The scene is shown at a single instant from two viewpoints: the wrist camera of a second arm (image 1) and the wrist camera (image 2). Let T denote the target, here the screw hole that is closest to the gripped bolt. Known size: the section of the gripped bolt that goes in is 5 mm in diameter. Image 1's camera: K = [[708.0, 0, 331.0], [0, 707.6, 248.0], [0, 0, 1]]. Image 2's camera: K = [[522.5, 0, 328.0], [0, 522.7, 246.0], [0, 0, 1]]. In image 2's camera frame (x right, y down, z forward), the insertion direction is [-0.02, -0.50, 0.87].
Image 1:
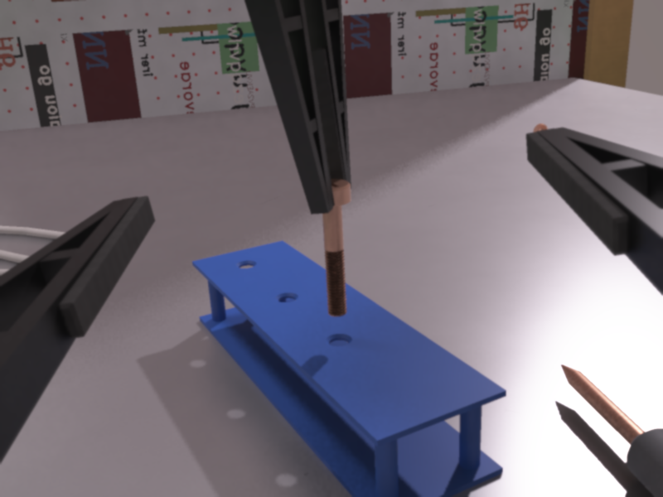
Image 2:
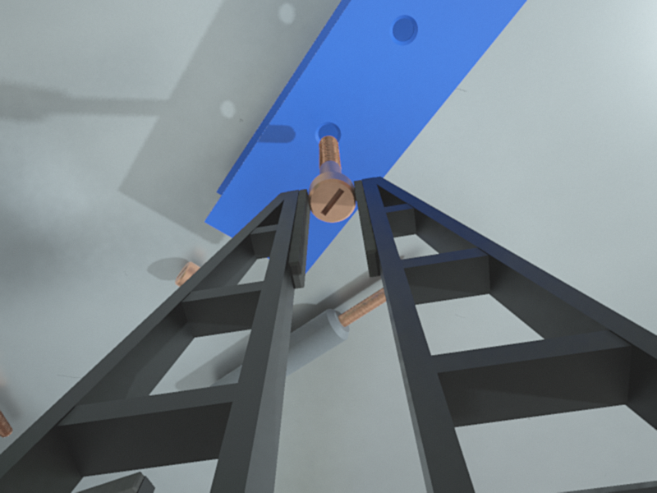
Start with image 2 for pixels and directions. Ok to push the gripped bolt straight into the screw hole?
Yes. It's lined up and straight, so slide it straight in.

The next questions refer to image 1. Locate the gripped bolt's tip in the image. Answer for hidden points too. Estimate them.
(337, 313)

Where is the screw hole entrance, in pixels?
(338, 339)

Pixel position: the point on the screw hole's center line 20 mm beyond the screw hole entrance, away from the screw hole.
(335, 269)

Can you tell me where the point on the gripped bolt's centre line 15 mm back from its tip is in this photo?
(334, 258)

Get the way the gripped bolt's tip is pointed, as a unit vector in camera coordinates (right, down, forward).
[0.05, 0.93, 0.36]

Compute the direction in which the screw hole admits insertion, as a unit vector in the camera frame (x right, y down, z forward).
[0.05, 0.93, 0.36]

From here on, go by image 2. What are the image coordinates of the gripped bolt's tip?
(328, 144)

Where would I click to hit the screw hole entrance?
(328, 134)

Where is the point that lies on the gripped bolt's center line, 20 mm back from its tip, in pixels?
(330, 174)

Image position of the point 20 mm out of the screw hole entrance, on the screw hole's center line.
(330, 161)

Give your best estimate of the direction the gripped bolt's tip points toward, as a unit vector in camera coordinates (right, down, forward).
[-0.02, -0.50, 0.87]

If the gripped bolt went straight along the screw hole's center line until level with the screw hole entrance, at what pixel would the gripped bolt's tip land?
(327, 135)

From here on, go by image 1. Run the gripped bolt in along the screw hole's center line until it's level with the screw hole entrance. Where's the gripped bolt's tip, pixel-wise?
(338, 340)
